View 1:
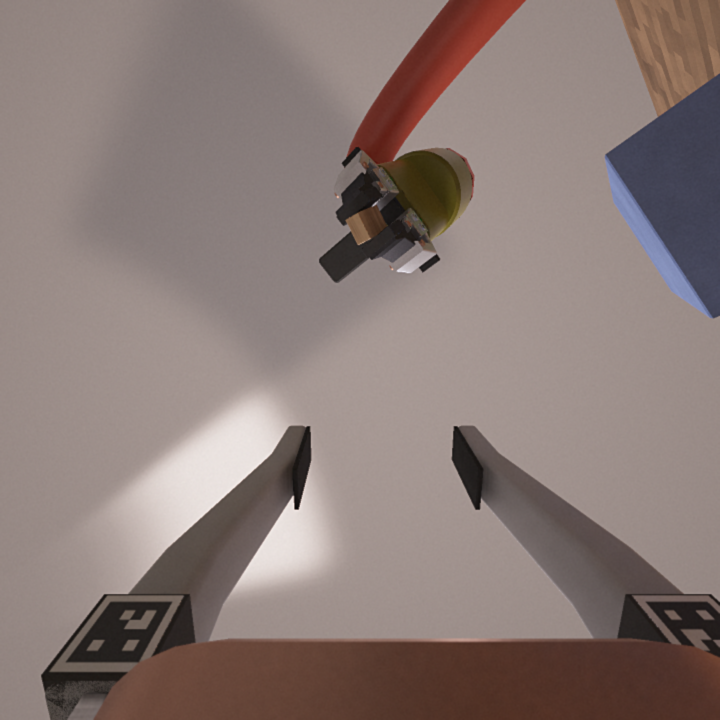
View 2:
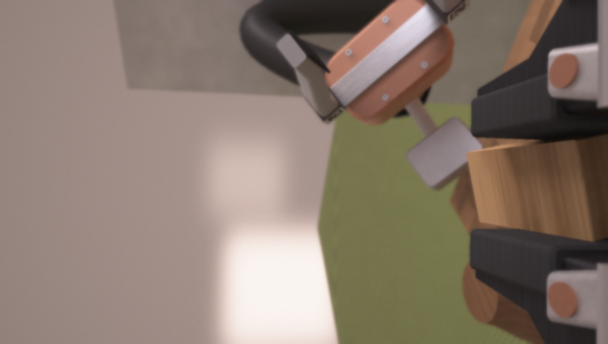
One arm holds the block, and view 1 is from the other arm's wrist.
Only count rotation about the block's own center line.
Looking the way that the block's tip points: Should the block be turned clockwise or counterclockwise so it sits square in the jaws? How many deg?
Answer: Clockwise, 12°
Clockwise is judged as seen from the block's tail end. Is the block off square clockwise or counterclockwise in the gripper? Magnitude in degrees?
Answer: Counterclockwise, 12°
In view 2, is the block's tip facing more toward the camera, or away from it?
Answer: Away
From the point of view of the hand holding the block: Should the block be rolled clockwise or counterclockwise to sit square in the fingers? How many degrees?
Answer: Clockwise, 12°
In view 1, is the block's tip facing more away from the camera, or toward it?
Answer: Toward
